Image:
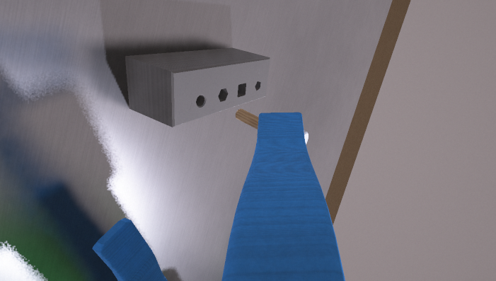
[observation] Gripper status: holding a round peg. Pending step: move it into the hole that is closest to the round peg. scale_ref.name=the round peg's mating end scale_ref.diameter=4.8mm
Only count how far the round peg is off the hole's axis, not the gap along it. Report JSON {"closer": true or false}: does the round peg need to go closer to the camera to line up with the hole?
{"closer": false}
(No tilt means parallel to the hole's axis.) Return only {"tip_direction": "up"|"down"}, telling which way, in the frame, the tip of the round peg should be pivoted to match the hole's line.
{"tip_direction": "down"}
